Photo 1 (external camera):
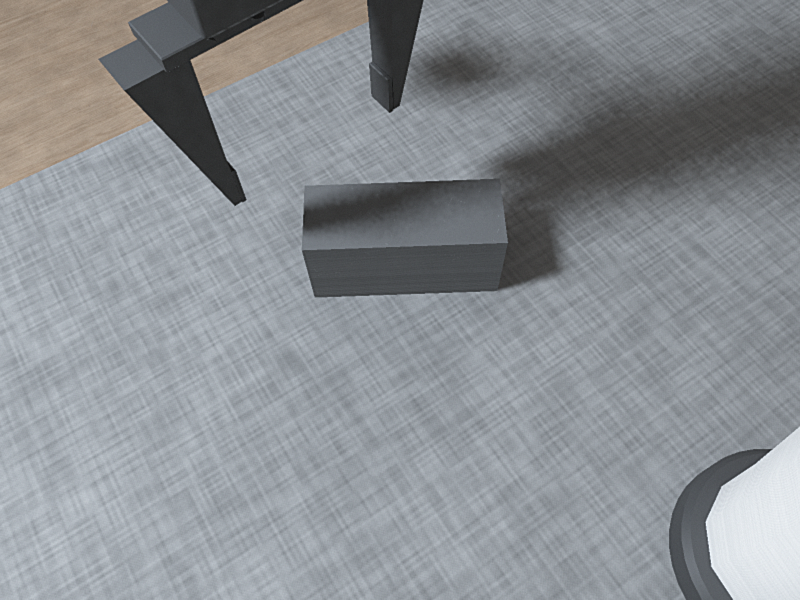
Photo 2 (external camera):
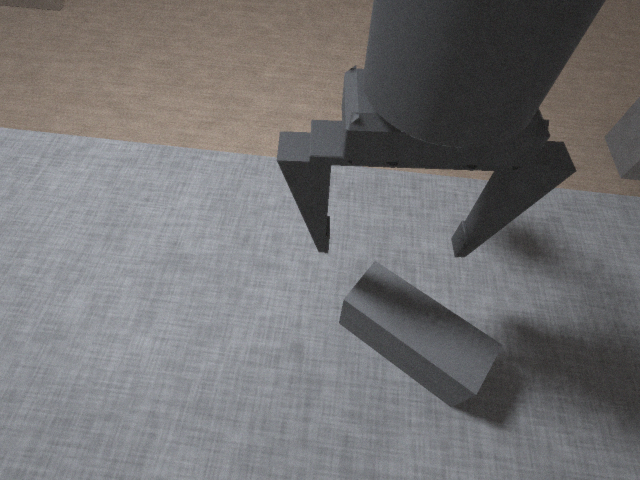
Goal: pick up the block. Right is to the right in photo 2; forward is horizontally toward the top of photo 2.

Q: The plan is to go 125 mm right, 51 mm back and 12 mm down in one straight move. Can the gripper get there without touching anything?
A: Yes
